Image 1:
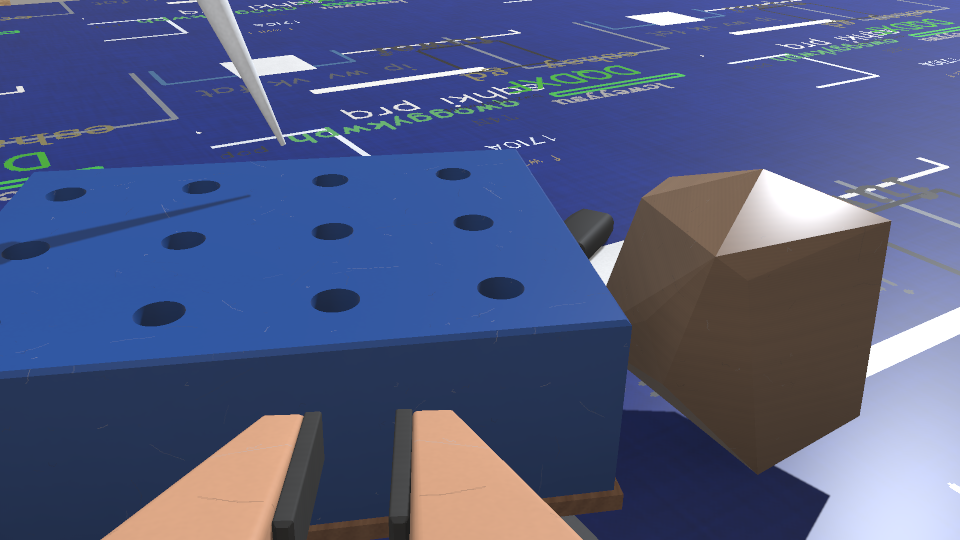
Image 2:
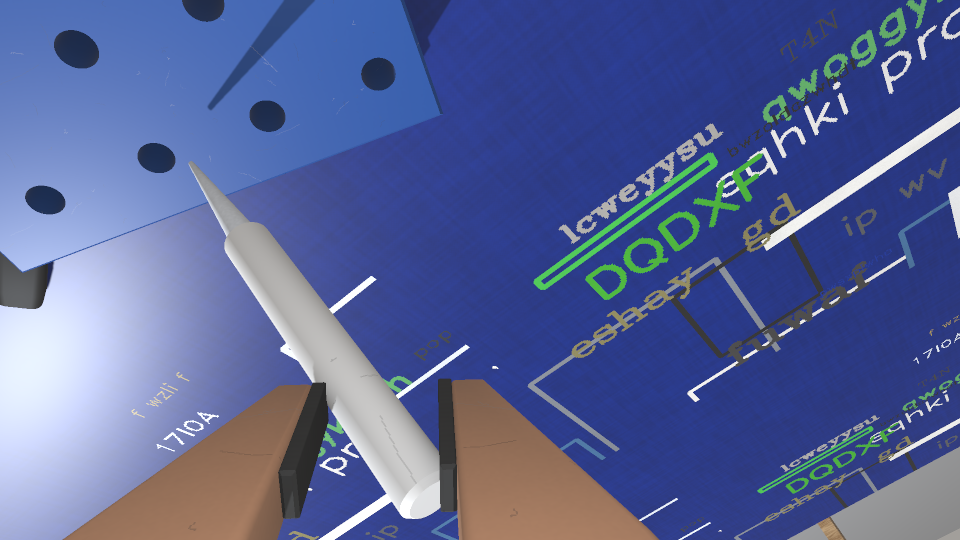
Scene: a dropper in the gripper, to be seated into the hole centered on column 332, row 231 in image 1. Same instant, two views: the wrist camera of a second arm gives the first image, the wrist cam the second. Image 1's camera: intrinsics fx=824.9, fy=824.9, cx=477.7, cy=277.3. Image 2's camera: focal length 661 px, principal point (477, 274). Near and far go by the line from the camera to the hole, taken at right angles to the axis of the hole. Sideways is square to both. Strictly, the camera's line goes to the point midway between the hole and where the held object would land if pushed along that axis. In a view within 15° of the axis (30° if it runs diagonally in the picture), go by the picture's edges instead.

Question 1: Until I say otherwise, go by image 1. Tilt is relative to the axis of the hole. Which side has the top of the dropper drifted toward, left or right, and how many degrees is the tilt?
Left, 20.2°
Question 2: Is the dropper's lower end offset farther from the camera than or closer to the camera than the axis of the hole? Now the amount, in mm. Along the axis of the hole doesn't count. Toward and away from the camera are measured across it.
farther, 30.0 mm
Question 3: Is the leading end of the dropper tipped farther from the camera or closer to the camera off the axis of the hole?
closer
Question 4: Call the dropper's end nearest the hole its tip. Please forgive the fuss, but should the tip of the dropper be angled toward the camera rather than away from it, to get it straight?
No
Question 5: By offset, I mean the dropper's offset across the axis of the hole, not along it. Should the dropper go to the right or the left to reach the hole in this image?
The right
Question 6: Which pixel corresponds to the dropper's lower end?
(283, 144)
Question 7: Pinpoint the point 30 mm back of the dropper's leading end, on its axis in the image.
(221, 18)
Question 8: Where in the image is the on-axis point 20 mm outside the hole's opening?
(325, 138)
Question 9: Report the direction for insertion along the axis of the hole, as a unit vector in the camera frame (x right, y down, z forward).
[-0.01, 0.89, 0.46]
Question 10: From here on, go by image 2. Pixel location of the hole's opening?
(76, 49)
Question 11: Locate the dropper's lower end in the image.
(191, 163)
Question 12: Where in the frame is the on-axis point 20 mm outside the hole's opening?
(56, 89)
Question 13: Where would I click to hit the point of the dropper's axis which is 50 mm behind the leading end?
(273, 277)
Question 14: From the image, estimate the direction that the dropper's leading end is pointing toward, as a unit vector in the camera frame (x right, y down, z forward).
[-0.58, -0.54, 0.61]
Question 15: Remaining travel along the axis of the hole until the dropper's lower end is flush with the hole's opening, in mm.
9.3 mm
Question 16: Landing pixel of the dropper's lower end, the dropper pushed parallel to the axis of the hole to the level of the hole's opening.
(193, 144)
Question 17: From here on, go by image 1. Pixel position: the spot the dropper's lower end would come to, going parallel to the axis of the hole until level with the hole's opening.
(287, 182)
